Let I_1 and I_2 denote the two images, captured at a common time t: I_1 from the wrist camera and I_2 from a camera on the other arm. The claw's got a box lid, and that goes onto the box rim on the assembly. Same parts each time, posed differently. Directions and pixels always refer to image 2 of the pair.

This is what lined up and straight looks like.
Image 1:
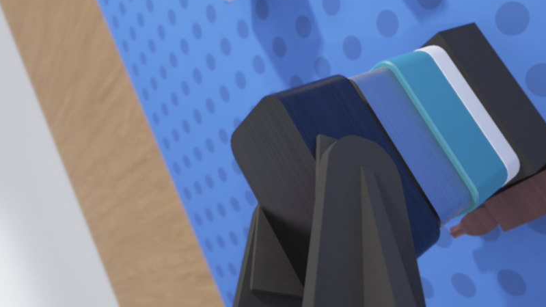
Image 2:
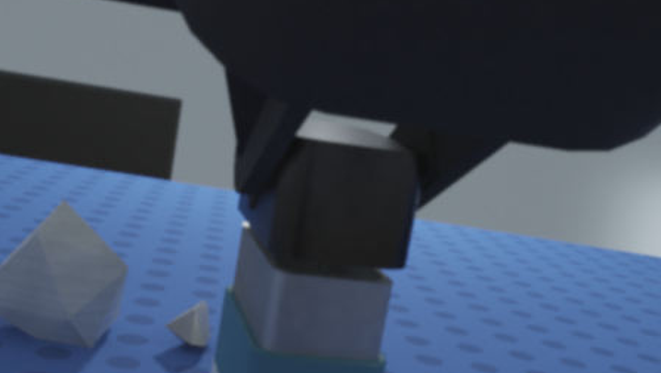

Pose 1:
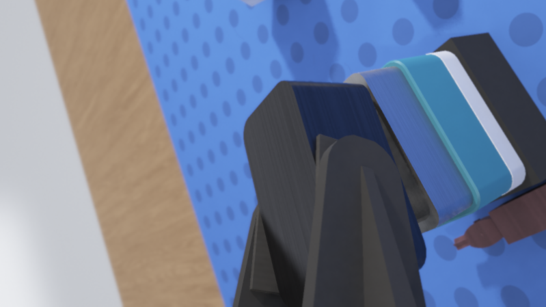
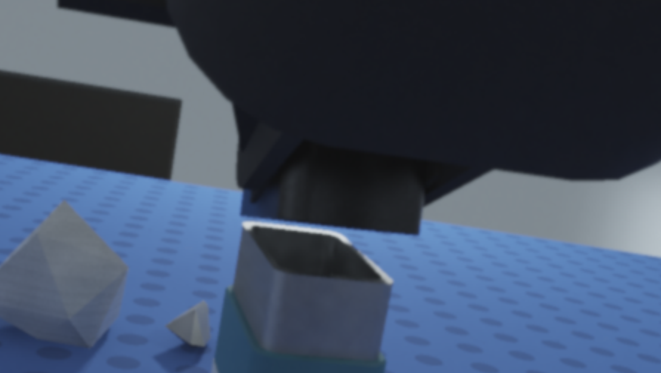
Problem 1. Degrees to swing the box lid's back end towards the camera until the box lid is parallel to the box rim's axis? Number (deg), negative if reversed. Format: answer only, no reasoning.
11
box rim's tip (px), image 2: (311, 249)

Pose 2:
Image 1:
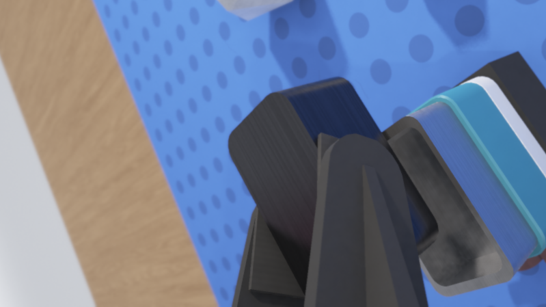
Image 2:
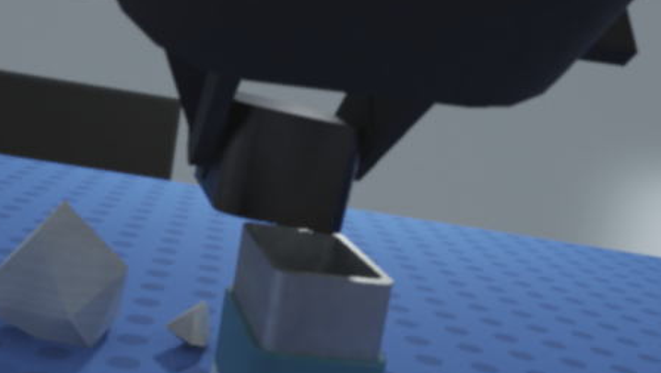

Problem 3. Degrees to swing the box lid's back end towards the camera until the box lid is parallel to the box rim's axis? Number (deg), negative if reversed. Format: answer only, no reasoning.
1
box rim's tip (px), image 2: (311, 249)

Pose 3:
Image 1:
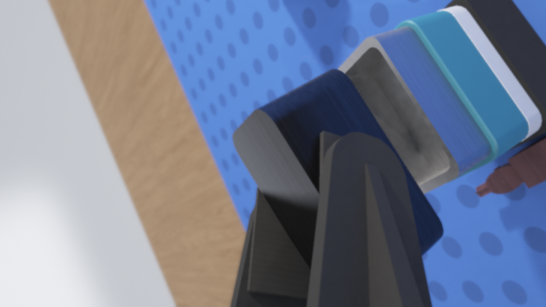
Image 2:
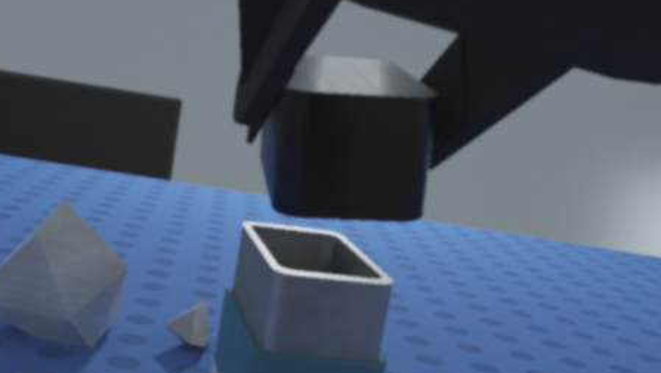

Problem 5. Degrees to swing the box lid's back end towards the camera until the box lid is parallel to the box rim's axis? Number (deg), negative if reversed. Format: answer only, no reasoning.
-8
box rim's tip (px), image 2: (311, 249)

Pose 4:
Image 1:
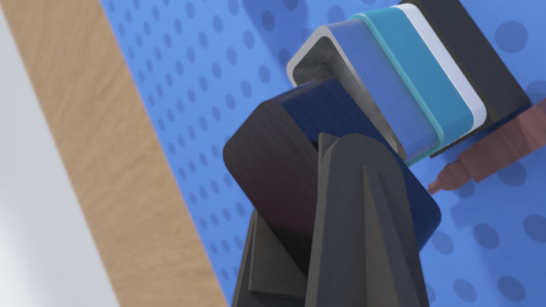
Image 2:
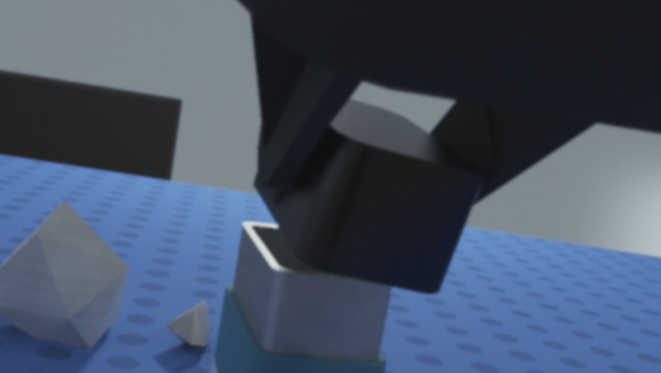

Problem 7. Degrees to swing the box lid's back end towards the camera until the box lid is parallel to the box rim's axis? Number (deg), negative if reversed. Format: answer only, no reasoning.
-5
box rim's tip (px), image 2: (311, 249)

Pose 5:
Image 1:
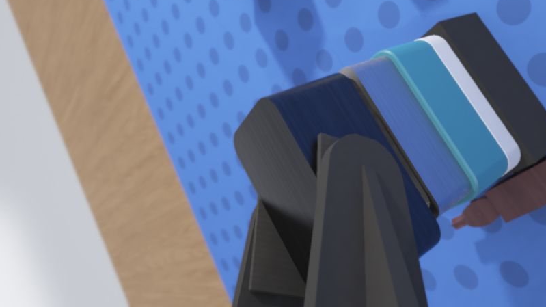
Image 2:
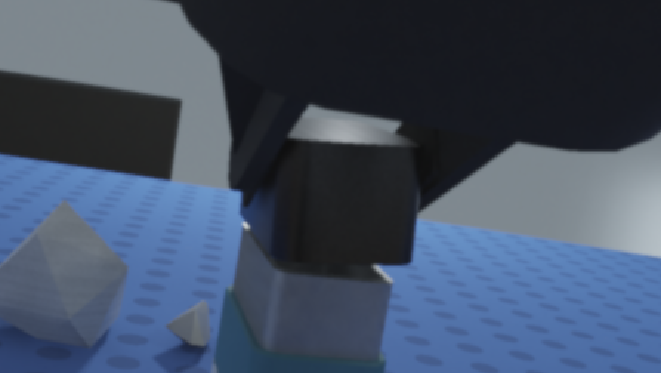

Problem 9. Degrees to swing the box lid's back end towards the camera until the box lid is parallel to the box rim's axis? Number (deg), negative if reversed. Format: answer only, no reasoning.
-1
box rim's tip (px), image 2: (311, 249)
